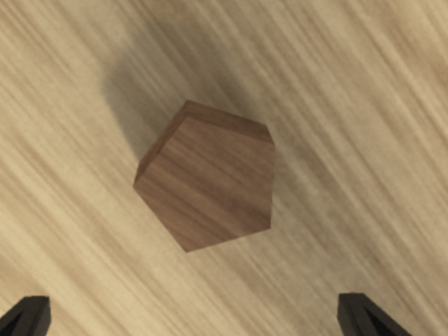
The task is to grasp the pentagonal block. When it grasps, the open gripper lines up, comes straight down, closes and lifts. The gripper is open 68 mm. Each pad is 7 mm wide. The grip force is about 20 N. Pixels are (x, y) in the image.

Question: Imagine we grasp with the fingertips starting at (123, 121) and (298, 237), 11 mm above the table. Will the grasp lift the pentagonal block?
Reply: Yes.
